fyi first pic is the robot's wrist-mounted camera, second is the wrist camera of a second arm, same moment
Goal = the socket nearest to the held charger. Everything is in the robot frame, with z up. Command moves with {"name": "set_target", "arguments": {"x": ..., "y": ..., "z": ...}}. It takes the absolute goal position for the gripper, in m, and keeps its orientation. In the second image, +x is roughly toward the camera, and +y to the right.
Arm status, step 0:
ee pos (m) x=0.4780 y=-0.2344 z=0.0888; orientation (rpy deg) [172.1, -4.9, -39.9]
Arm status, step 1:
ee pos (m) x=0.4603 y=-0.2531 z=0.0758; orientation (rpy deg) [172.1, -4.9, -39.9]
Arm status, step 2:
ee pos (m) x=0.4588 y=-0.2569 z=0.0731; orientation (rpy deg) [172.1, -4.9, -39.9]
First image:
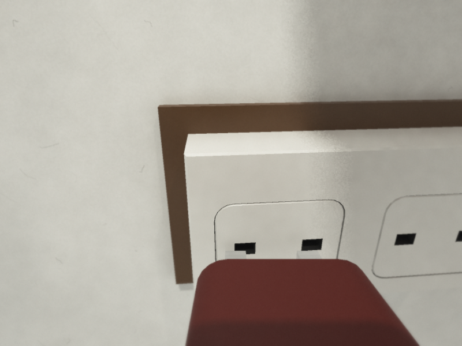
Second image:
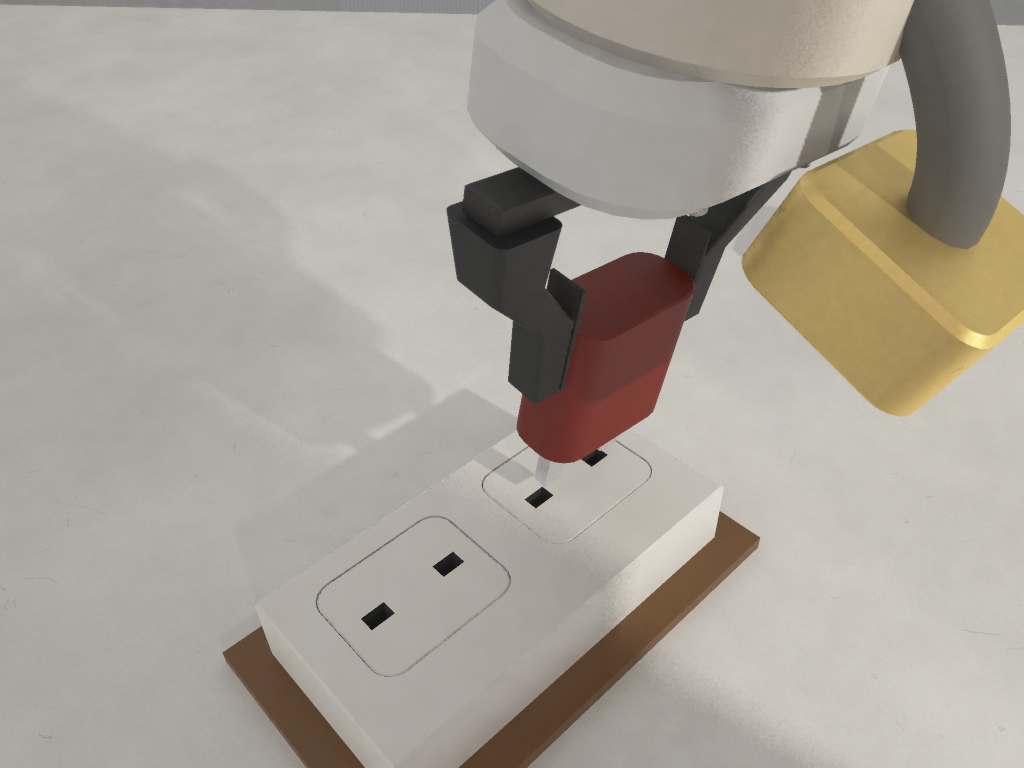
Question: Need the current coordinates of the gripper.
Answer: x=0.4588 y=-0.2569 z=0.0731
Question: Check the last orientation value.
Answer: [172.1, -4.9, -39.9]
